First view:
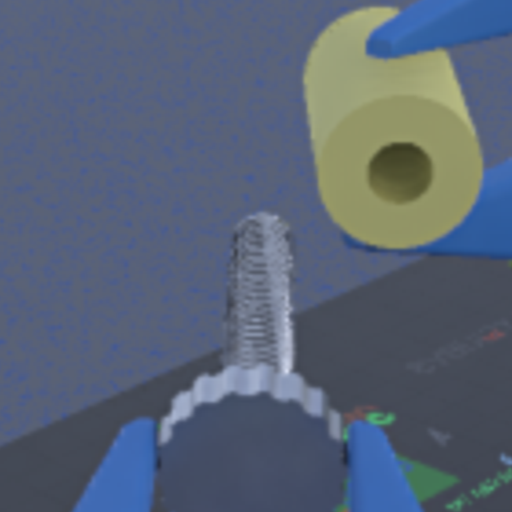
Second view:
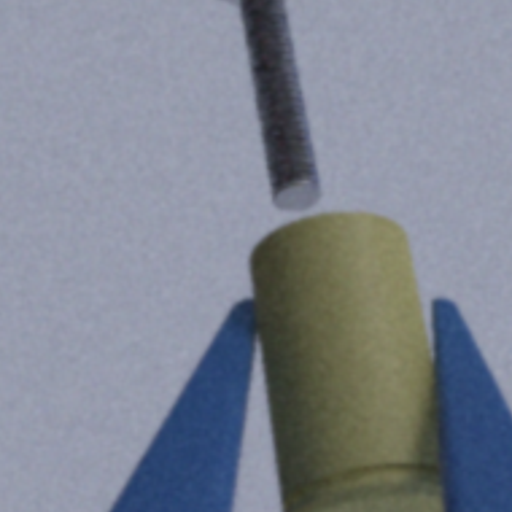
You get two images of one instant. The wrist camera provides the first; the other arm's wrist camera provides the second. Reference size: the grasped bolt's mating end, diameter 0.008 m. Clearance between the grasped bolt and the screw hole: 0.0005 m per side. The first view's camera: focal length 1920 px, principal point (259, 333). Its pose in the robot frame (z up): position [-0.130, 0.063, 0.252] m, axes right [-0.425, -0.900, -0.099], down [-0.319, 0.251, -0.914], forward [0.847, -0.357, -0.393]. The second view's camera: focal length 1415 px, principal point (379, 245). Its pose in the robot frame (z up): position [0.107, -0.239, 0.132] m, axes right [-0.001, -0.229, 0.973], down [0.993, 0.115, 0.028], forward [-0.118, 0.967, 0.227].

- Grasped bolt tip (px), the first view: (263, 241)
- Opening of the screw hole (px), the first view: (400, 173)
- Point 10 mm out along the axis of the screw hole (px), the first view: (407, 203)
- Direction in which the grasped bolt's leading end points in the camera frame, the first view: [0.02, -0.47, 0.88]
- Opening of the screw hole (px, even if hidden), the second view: (329, 253)
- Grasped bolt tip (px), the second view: (297, 198)
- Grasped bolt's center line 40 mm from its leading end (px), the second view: (262, 6)
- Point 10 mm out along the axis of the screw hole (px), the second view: (318, 192)
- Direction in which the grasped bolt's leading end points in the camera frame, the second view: [0.18, 0.83, -0.53]
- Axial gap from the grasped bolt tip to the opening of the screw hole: 20.9 mm
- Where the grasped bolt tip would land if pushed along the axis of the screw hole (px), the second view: (316, 318)
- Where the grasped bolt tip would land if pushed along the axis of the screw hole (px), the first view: (258, 176)
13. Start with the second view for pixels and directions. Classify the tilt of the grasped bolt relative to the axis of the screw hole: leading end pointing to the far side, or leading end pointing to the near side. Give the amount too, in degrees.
Near side, 3 degrees
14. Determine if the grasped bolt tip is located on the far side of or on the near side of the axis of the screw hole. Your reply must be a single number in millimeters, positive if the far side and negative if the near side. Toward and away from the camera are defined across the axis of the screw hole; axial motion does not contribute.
+18.6
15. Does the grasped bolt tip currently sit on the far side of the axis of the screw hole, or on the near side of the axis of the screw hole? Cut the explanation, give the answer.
Far side
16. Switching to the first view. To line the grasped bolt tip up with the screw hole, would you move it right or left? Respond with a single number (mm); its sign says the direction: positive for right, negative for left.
+18.7
